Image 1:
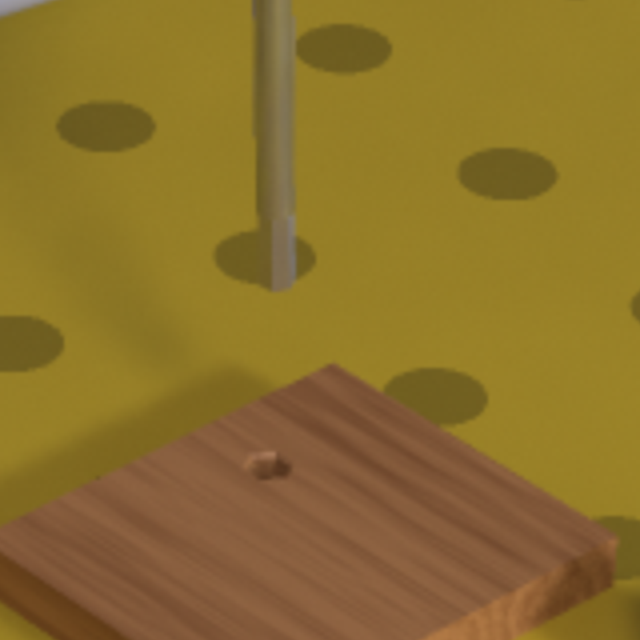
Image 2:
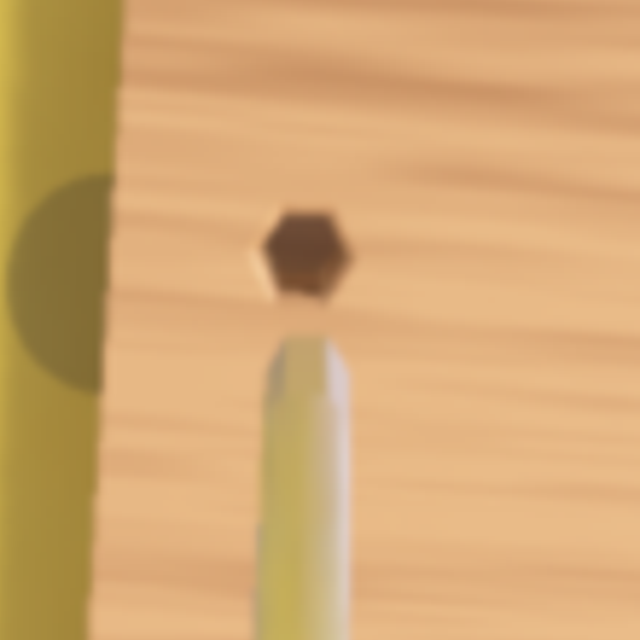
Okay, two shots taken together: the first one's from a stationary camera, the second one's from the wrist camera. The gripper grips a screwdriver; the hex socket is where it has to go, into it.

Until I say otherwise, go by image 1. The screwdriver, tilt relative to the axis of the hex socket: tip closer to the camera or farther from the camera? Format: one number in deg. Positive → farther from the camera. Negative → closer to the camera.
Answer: 1

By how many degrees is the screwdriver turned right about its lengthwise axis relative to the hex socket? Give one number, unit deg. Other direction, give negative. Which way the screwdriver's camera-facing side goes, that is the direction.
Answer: 4
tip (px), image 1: (276, 283)
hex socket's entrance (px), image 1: (268, 465)
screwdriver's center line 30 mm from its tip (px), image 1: (273, 57)
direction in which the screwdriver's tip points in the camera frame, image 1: [0.06, 0.76, 0.64]
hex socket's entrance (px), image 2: (302, 256)
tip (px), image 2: (306, 371)
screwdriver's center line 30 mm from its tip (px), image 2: (302, 582)
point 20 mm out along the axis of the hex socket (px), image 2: (307, 354)
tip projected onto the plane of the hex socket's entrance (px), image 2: (299, 246)
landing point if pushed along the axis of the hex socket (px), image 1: (270, 463)
